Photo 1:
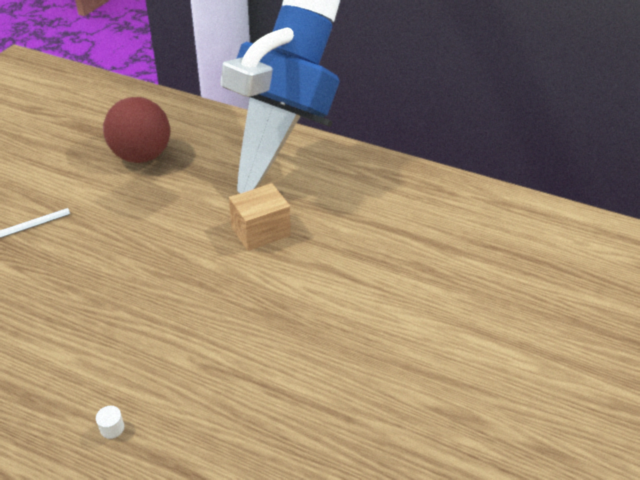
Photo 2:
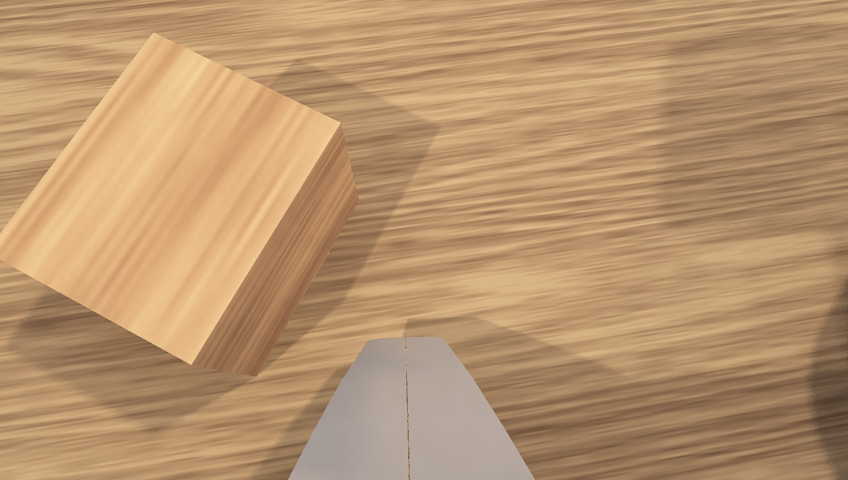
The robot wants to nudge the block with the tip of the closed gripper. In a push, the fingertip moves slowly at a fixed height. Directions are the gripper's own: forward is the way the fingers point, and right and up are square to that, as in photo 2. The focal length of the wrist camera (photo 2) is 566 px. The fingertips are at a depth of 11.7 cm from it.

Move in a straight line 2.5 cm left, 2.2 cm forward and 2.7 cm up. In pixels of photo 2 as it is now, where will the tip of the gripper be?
(287, 190)

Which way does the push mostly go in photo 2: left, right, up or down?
up

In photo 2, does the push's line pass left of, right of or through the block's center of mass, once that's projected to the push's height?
Right of it

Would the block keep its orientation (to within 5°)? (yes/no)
no
